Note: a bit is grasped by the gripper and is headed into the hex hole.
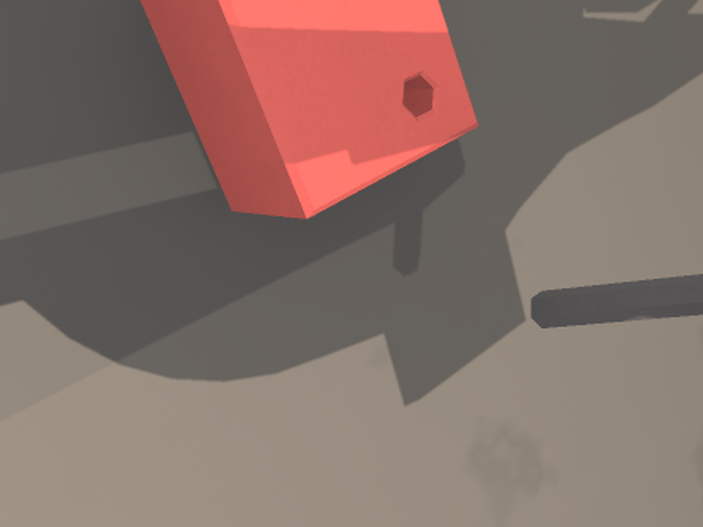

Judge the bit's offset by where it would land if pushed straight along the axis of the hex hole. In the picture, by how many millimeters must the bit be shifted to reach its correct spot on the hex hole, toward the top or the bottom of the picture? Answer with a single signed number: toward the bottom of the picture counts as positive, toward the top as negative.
-29.8 mm

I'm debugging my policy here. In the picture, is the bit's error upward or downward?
Downward

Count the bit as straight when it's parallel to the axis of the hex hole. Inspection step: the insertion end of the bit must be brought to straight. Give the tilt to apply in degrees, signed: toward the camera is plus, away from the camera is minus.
-6°

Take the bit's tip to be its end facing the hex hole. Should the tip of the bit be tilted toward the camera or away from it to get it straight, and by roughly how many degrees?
Away from the camera, 6°

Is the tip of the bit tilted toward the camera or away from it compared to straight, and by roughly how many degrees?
Toward the camera, 6°

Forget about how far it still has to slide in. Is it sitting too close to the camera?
No

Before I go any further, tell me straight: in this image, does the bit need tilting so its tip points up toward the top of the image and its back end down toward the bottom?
Yes
